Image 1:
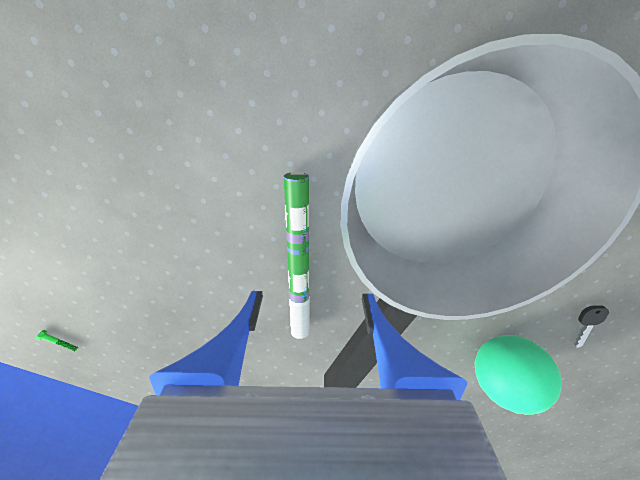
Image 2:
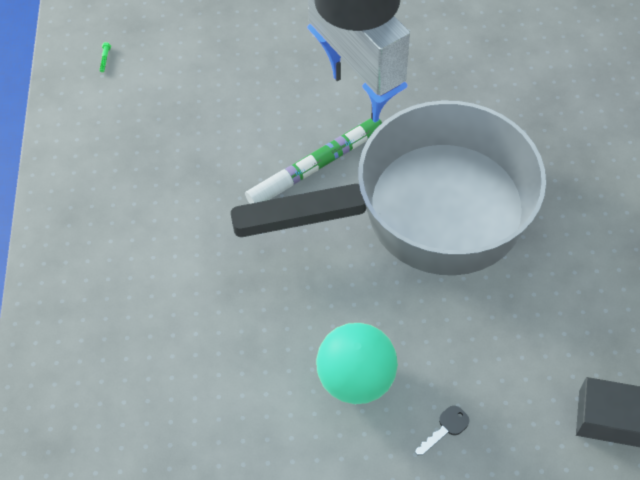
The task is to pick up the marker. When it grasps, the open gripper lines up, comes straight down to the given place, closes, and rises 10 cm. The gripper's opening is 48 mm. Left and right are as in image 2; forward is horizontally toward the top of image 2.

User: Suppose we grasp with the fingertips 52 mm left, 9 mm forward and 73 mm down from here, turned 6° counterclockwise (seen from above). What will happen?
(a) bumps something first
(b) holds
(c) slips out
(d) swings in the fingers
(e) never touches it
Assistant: a
